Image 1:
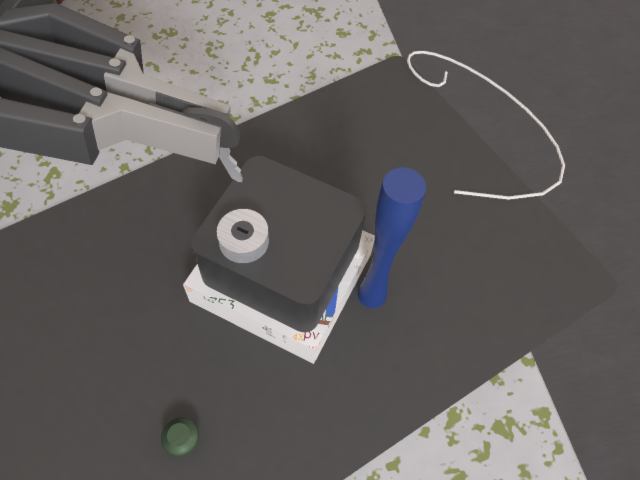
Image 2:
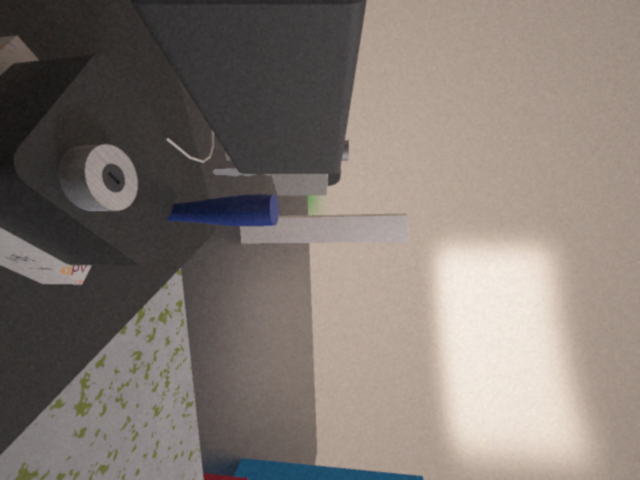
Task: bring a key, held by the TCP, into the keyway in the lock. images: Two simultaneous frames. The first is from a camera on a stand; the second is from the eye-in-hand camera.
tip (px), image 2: (214, 171)
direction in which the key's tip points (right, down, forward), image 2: [-0.93, -0.05, 0.35]
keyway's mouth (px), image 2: (114, 178)
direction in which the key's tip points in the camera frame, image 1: [0.17, 0.41, 0.89]
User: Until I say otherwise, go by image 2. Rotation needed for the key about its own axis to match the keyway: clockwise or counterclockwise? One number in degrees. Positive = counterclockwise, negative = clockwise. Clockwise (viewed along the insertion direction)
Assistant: -12.9
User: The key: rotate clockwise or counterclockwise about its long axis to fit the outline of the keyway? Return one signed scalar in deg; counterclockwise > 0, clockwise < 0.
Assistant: -12.9
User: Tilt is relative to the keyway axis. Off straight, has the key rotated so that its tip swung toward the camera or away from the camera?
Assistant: Away from the camera
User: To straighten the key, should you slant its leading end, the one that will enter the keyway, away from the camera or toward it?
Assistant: toward
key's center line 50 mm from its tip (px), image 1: (205, 119)
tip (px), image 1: (240, 180)
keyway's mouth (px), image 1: (242, 230)
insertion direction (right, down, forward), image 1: [-0.04, 0.49, 0.87]
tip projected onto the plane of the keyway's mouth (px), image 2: (118, 175)
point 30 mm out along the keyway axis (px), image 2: (176, 175)
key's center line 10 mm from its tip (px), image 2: (233, 170)
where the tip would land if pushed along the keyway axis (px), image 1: (246, 227)
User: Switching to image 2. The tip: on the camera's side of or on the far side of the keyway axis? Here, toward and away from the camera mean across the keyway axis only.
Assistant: far side
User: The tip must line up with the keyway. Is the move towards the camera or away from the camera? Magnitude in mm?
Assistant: towards, 2.8 mm
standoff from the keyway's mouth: 46.4 mm
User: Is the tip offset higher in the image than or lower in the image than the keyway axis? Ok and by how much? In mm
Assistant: higher, 1.0 mm
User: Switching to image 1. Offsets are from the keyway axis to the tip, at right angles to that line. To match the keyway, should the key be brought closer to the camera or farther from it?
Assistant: Closer
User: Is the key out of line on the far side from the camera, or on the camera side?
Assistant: On the far side from the camera, 1.3 mm.
